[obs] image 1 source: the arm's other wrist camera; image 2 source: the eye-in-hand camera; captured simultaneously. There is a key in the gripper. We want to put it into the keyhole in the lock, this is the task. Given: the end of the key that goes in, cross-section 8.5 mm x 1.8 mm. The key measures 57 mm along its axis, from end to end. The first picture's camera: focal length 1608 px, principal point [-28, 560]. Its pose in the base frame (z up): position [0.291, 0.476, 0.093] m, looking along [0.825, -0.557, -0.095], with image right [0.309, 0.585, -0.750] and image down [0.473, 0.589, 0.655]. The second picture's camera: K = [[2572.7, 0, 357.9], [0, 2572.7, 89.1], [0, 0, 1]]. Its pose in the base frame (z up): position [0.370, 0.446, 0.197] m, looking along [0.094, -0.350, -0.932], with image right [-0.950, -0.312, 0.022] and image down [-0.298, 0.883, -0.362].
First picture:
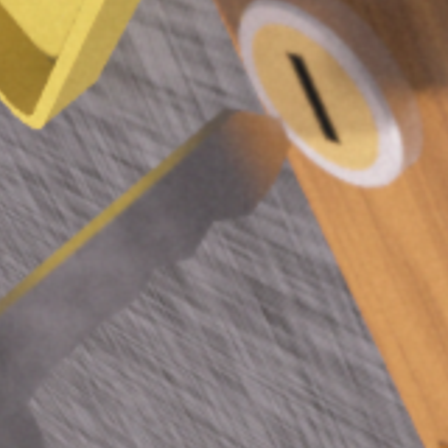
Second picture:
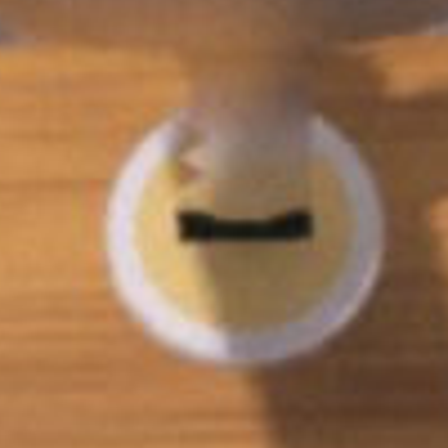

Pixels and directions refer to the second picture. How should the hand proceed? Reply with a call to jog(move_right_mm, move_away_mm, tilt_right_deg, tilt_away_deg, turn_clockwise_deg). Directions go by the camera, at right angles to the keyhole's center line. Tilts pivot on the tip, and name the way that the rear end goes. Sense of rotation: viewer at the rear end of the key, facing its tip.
jog(0.0, 0.0, 0, 0, 0)
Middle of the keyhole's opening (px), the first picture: [314, 98]
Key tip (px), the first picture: [279, 128]
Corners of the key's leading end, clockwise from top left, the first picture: [266, 114], [279, 117], [291, 143], [278, 139]
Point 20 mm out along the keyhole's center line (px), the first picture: [133, 254]
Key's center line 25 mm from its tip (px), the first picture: [50, 325]
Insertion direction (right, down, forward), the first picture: [0.75, -0.65, 0.10]
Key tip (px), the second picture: [243, 206]
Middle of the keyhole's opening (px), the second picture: [244, 225]
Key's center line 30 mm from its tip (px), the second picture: [232, 28]
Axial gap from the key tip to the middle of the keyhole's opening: 3.9 mm
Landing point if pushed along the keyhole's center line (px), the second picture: [244, 225]
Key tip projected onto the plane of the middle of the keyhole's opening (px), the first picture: [314, 98]
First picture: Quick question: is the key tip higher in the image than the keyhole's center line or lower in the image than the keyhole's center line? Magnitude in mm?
0.0 mm
